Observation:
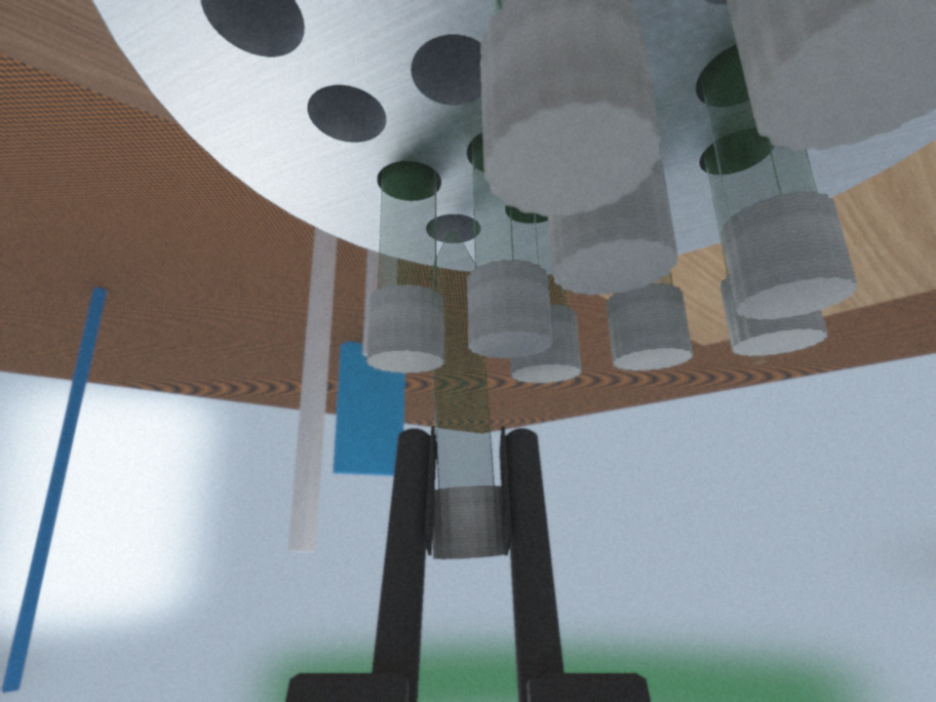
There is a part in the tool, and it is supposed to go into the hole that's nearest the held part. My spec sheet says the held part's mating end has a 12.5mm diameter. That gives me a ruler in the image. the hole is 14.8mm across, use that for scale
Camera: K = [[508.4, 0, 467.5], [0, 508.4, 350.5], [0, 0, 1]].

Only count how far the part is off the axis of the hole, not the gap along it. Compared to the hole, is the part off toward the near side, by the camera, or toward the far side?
Toward the near side, 3.3 mm.

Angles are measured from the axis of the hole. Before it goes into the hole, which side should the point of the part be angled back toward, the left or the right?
It should be angled back toward the right.

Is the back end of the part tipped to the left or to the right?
right
